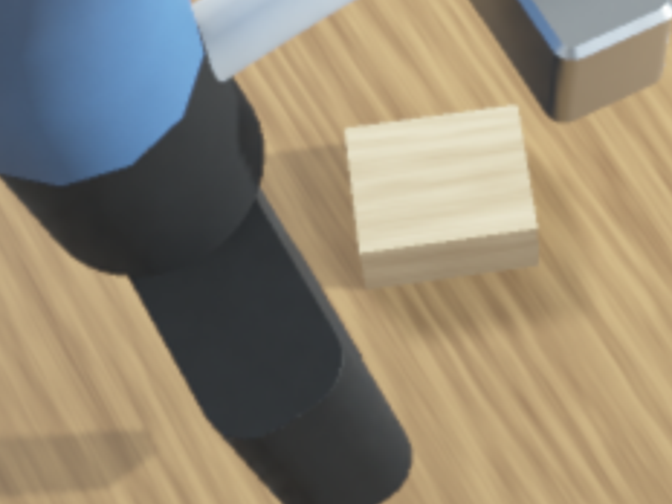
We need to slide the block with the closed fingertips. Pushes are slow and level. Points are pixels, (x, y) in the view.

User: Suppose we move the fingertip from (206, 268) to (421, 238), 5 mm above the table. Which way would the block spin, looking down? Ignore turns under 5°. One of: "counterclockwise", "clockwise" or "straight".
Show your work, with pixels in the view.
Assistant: In the view, it goes mostly right.
The center of mass is at (442, 197). Projected to the push's height, it's at (443, 205).
The push's line passes below the center of mass.
Pushing right, below the center of mass, turns it counterclockwise.
Answer: counterclockwise
